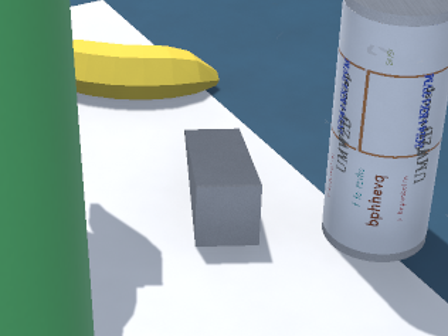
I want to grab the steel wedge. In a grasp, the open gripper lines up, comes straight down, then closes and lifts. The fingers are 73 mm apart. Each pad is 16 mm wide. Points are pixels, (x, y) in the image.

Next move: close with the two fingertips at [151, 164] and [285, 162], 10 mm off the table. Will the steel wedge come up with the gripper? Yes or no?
Yes
